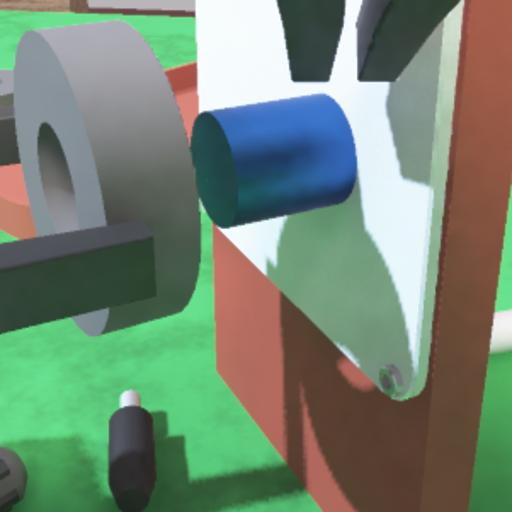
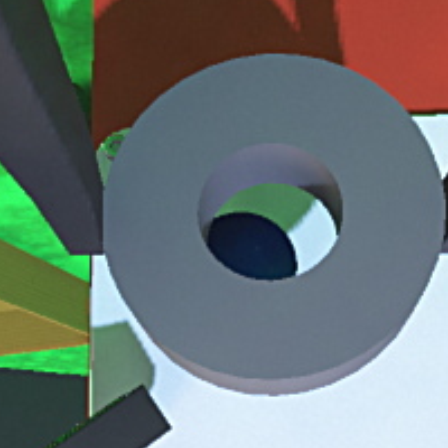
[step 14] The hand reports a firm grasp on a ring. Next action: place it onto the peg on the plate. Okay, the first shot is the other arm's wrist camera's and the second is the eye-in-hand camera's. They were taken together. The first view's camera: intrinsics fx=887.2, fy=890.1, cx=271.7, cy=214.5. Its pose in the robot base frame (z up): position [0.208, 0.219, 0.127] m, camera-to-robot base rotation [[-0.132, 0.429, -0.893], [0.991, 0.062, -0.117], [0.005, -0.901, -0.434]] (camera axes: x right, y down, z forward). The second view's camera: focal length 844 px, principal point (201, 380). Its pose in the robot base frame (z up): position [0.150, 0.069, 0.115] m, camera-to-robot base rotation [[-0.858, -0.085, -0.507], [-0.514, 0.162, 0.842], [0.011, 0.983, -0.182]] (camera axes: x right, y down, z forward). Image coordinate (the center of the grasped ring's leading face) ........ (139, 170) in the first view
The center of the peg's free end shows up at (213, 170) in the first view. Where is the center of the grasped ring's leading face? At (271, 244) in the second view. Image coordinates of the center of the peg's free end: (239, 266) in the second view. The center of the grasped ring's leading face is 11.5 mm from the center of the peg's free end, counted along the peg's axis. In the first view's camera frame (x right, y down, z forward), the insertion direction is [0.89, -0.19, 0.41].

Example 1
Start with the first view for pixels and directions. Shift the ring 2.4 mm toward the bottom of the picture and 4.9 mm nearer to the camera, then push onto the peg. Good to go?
Yes. It's already straight, so go ahead.
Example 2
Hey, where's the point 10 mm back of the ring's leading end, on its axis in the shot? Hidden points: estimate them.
(83, 181)
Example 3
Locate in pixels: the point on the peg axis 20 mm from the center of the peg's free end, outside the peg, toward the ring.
(101, 191)
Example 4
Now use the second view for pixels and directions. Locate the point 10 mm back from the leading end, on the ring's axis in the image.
(270, 222)
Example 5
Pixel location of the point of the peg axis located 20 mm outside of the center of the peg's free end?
(237, 225)
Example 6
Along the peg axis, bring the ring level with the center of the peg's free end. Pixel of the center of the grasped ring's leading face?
(270, 266)
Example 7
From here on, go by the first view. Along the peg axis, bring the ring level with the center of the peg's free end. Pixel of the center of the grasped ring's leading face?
(200, 159)
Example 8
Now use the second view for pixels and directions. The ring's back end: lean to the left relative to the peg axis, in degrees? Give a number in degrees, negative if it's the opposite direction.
2
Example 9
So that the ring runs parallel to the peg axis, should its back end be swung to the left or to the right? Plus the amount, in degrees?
2° right
